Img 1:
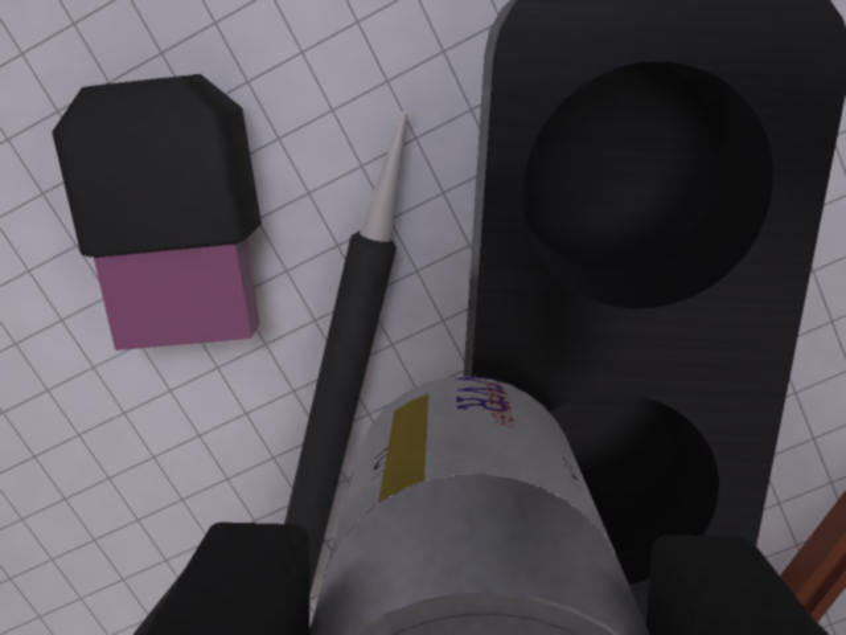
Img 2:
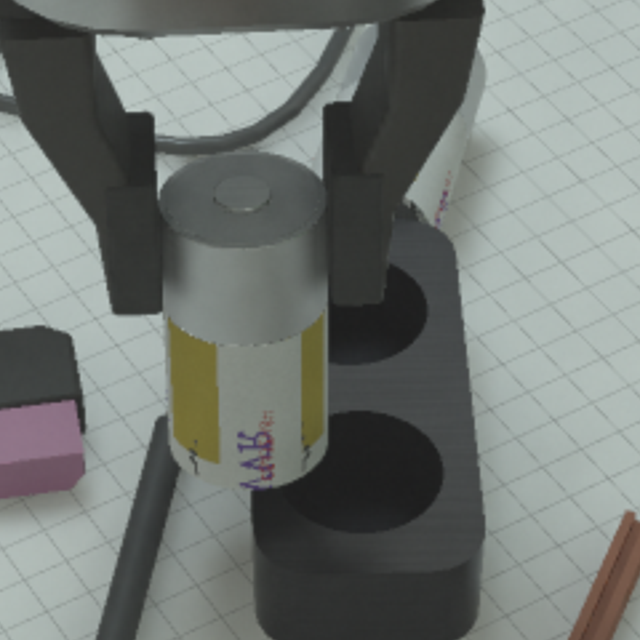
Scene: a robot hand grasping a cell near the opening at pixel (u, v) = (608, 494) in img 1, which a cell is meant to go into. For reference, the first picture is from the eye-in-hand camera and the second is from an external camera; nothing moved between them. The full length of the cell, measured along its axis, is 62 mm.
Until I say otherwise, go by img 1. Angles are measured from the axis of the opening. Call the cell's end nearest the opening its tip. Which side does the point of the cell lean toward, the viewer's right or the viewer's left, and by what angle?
The viewer's left, 2°

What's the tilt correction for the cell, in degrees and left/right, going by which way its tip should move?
2° right

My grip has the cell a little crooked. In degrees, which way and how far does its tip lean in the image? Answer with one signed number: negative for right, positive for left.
2°

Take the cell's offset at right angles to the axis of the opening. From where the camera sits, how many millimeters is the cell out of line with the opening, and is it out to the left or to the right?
21.0 mm, to the left

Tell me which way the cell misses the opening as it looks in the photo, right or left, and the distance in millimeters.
Left, 21.0 millimeters

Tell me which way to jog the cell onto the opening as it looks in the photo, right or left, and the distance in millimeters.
Right, 21.0 millimeters

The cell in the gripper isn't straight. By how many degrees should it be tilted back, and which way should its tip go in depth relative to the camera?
7°, tip toward the camera

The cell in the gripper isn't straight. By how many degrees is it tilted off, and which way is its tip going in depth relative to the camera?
7°, tip away from the camera

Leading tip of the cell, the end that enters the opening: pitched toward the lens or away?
Away

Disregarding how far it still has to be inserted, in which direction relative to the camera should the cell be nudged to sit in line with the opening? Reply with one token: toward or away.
away

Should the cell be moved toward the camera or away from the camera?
away from the camera

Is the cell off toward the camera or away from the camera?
toward the camera
